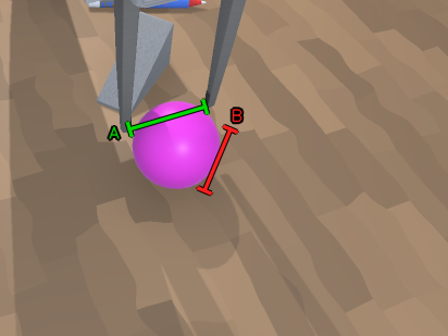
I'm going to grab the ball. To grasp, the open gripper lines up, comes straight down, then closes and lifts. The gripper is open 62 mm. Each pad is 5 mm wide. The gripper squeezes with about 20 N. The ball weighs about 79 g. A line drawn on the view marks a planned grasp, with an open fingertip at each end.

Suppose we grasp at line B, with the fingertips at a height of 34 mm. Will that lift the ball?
No
